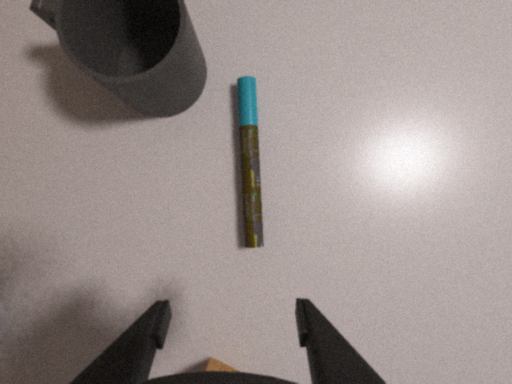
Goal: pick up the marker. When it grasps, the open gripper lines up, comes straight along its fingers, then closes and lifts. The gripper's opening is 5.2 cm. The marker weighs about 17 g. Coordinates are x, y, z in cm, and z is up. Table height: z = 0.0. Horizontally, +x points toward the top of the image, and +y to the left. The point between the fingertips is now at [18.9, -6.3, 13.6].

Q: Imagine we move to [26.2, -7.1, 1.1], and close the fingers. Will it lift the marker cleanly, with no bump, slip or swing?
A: Yes.

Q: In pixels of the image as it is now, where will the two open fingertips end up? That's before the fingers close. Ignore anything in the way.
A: [223, 164] and [285, 163]

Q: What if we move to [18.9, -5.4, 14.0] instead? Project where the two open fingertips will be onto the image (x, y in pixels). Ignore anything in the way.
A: [146, 310] and [274, 308]

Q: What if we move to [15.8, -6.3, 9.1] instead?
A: [192, 333] and [285, 332]

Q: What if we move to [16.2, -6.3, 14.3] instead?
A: [165, 380] and [297, 378]

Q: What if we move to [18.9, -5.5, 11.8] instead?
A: [165, 293] and [274, 292]
